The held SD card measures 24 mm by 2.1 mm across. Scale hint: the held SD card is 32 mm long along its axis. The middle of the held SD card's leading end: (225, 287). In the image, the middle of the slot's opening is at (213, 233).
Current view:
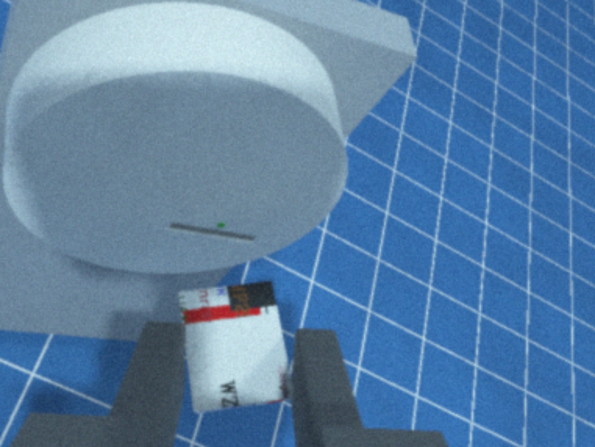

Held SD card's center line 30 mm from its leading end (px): (243, 397)
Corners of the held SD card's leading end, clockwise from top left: (178, 291), (271, 280), (271, 284), (178, 295)
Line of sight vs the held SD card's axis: 62 deg
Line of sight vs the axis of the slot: 59 deg
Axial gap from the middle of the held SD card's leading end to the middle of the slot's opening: 16 mm
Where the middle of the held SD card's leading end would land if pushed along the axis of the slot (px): (220, 234)
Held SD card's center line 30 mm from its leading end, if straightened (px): (235, 399)
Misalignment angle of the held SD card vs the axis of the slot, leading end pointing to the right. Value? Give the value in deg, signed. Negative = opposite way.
-3
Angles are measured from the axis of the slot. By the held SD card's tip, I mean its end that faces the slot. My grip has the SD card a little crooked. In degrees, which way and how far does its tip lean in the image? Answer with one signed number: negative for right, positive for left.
3°
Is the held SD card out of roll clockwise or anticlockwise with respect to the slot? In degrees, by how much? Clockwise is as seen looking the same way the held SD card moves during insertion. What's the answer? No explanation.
Anticlockwise, 24 deg
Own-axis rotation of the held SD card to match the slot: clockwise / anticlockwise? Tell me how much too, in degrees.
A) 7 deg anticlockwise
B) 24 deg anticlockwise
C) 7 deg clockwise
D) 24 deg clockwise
D
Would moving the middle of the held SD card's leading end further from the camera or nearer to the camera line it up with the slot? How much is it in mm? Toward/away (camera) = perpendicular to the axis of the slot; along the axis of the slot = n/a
Nearer, 1 mm
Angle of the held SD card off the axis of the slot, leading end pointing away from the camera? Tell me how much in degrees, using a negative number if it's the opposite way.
2
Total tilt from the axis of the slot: 4 deg
